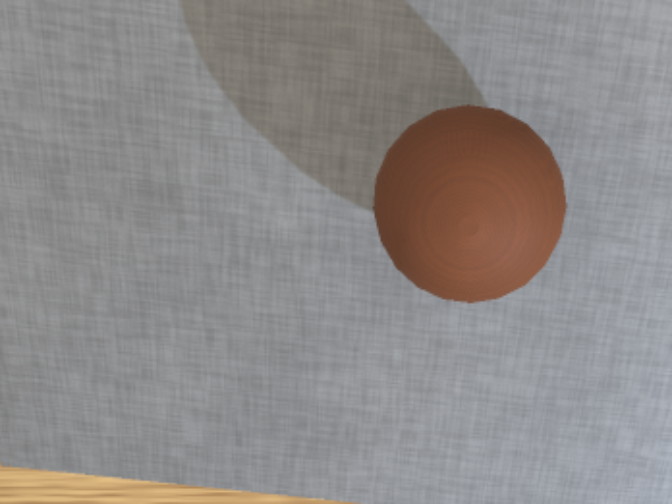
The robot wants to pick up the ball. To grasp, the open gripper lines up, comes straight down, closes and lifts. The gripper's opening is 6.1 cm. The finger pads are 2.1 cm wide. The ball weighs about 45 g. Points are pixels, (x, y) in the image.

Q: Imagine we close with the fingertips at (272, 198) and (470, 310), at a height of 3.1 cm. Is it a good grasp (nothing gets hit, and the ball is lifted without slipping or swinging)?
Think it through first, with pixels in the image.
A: Way in: a finger hits the ball at (493, 289).
Answer: No.
